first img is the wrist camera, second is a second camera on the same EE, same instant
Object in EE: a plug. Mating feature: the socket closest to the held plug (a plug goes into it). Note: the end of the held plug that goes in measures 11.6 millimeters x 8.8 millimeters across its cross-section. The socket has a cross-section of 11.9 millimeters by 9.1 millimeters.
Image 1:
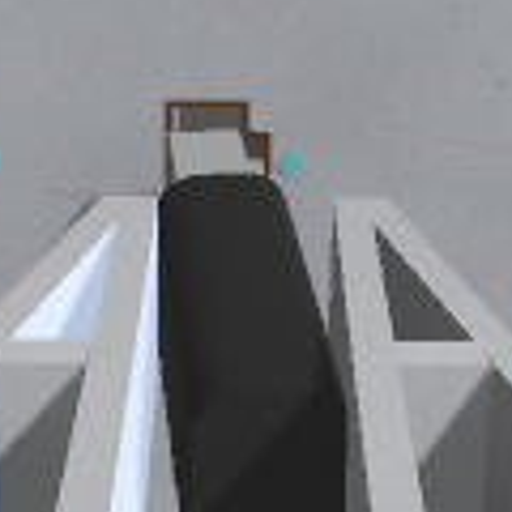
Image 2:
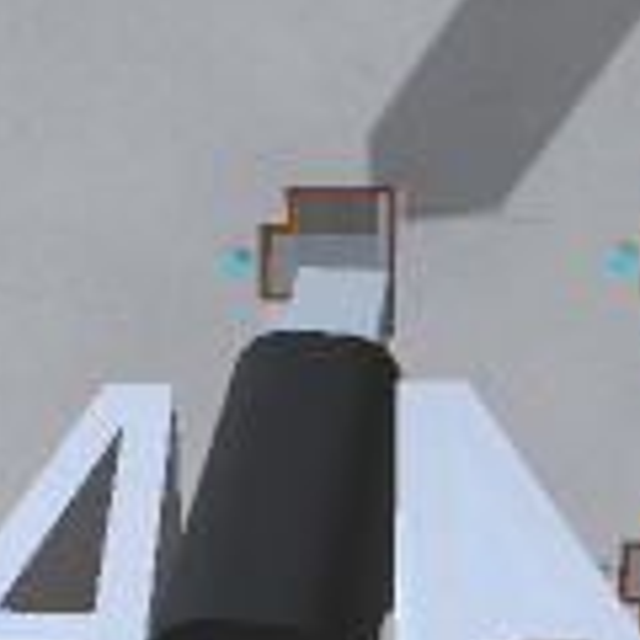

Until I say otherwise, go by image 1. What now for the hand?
Swing the plug's back end 7° to the left, pivoting on its tip. Move the plug 1.4 mm further from the camera. Then push it straight in.
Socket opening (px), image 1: (206, 161)
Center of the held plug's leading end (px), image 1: (203, 185)
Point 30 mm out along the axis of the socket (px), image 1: (195, 309)
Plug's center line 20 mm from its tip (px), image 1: (226, 293)
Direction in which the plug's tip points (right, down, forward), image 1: [-0.17, -0.36, 0.92]
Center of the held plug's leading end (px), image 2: (343, 336)
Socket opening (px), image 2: (341, 262)
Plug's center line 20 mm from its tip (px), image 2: (310, 482)
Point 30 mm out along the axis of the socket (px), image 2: (348, 487)
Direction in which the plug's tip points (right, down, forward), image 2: [0.17, -0.38, 0.91]
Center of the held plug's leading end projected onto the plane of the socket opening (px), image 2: (342, 278)
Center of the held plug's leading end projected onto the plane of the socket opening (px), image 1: (205, 148)

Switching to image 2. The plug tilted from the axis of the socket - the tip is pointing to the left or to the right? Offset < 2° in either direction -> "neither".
Right
